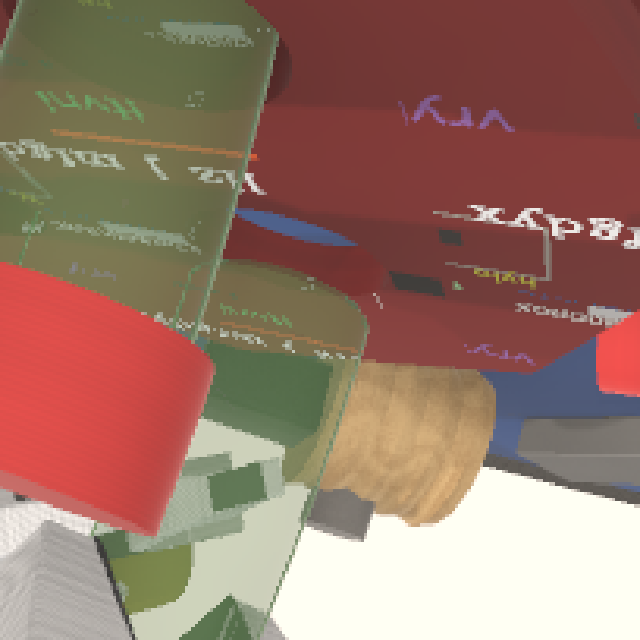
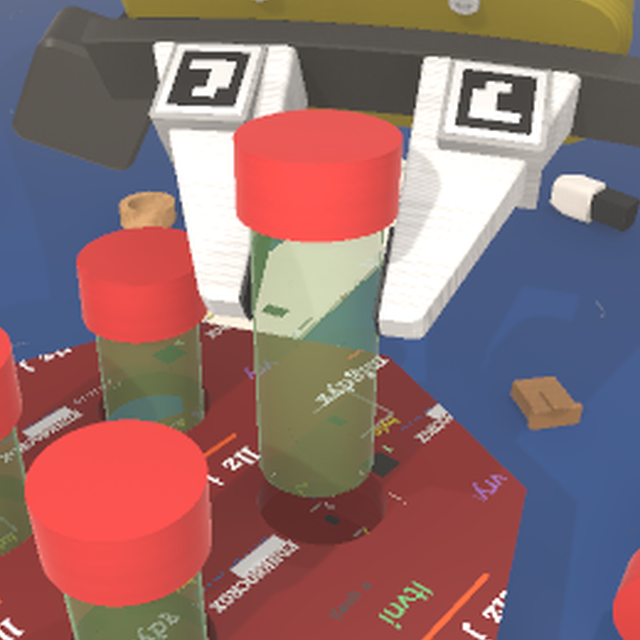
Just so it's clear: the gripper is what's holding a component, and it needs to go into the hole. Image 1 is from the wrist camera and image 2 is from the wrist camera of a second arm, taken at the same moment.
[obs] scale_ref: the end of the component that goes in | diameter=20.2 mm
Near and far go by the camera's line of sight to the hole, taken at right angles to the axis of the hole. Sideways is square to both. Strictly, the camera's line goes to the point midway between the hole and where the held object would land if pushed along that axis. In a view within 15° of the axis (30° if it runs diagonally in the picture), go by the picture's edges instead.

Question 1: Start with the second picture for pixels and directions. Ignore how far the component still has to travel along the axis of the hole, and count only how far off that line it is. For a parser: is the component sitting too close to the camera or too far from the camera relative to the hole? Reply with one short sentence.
It is too far from the camera.

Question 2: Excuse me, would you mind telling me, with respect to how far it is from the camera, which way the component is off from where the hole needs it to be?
Too far from the camera

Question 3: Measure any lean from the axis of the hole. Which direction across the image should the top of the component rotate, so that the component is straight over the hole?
Right

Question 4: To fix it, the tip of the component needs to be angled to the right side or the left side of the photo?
It needs to be angled to the left side.

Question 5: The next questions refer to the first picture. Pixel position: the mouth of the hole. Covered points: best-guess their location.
x=285, y=255

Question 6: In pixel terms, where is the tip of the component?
x=281, y=295

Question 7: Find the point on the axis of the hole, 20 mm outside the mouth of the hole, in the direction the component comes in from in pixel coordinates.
x=230, y=434

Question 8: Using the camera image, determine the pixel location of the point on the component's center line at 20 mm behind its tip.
x=216, y=481

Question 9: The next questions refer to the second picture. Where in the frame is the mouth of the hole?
x=322, y=499

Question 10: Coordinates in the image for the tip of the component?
x=316, y=464

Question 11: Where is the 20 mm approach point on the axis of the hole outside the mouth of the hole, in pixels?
x=326, y=409

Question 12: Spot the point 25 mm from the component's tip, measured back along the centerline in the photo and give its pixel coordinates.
x=316, y=345

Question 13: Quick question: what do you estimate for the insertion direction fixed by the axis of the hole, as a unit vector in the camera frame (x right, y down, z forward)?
[-0.06, 0.73, 0.68]

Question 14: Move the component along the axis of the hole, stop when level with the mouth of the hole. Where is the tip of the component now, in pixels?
x=315, y=486

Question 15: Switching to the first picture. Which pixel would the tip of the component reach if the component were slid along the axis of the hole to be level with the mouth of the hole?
x=294, y=246
